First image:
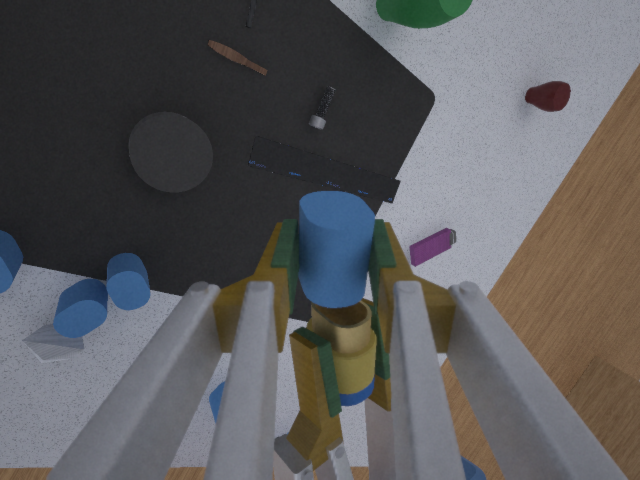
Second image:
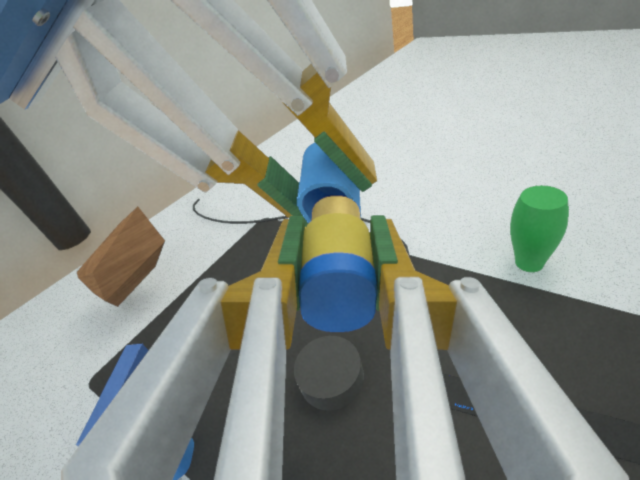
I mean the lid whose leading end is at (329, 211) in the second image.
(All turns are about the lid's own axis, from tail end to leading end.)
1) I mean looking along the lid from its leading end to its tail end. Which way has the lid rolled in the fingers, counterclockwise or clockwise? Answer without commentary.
clockwise

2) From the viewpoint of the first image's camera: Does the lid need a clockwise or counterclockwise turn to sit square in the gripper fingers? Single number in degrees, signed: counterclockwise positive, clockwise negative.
-16
